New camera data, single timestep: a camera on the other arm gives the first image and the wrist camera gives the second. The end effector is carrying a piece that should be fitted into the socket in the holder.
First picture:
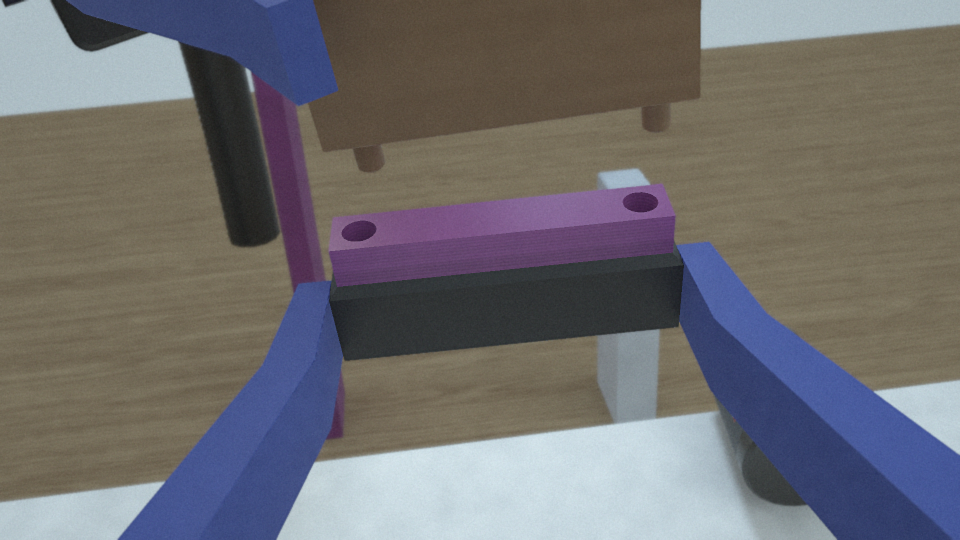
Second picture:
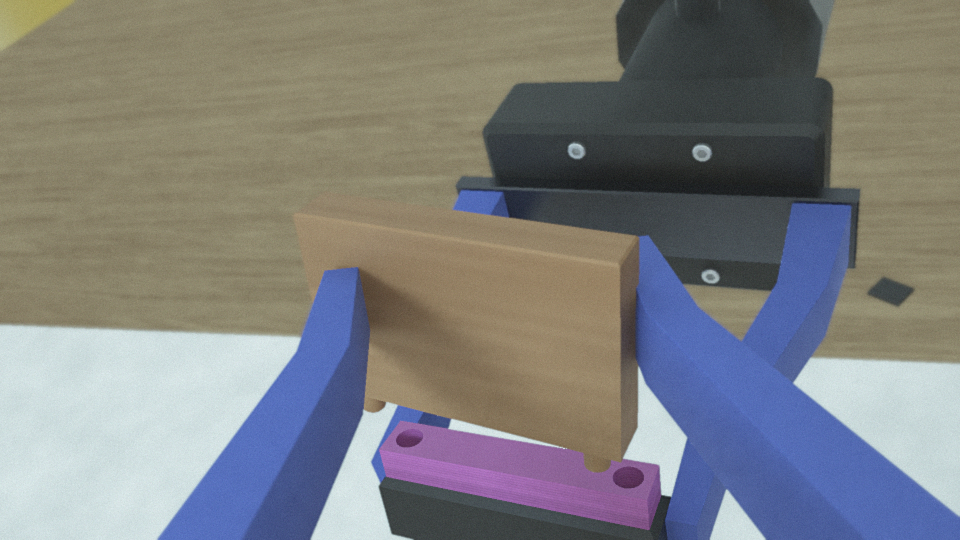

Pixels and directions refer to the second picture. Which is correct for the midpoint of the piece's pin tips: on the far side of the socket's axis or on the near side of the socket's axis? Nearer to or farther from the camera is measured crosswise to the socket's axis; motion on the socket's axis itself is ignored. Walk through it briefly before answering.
The second picture: leading end at (479, 434), socket at (512, 456)
The first picture: leading end at (512, 147), socket at (499, 216)
Let g be the gap along the axis, d the offset away from the second picture's camera, and s the offset to the right in the second picture
s ≈ -5.3 mm
In the second picture it looks 4.8 mm out along the axis: 0.76 g + 0.65 d + 0.01 s = 4.8
In the first picture it looks 10.6 mm out along the axis: 0.81 g - 0.5 d - 0.3 s = 10.6
Solving: g = 9.1 mm, d = -3.2 mm
Answer: Near side

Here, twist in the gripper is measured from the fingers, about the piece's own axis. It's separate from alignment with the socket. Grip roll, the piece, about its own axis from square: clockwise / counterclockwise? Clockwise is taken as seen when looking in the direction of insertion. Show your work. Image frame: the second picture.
Across its leading end, its midline runs from (365, 404) to (609, 469)
Square in the fingers, that would run from (344, 449) to (614, 419)
So it's rolled about 30° clockwise
Answer: Clockwise

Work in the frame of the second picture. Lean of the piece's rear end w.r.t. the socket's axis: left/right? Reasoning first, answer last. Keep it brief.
Leading end at (479, 434)
30 mm back along its center line: (463, 295)
If it were straight, that would be at (452, 293)
The difference has a component of 10.8 px right
At about 6.09 px/mm, that's 10.8 / 6.09 = 1.8 mm
Its rear end leans asin(1.8 / 30) = 3° that way, so its leading end points left
Answer: Right

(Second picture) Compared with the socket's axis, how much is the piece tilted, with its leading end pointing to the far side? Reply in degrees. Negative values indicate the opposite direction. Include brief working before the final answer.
If it were straight, the piece would be seen about 51° from end-on
It's seen about 49° from end-on
Its rear end leans 51 - 49 = 2° to the near side, so its leading end points to the far side
Answer: 2

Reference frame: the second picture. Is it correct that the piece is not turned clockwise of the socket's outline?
No

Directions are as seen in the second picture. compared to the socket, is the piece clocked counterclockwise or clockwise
clockwise
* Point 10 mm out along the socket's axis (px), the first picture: (495, 163)
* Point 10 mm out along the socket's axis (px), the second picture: (505, 415)
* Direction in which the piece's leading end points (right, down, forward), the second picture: [0.09, 0.86, 0.50]
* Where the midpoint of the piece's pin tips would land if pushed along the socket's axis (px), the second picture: (486, 472)
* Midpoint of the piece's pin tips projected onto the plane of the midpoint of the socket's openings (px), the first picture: (515, 195)

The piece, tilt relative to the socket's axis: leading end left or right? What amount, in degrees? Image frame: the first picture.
4° right

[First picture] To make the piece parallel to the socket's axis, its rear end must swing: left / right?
Right
